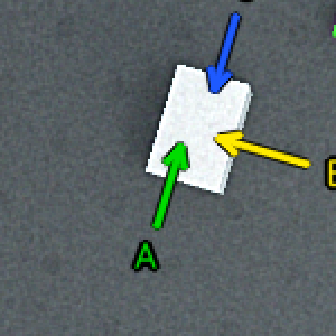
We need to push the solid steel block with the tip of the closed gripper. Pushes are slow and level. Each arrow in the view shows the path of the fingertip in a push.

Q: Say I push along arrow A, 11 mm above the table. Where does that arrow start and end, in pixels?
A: From (156, 225) to (180, 147)

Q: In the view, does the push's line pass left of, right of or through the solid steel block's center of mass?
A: Left of it

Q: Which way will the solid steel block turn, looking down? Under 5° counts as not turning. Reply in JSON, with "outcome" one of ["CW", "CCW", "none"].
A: {"outcome": "CW"}
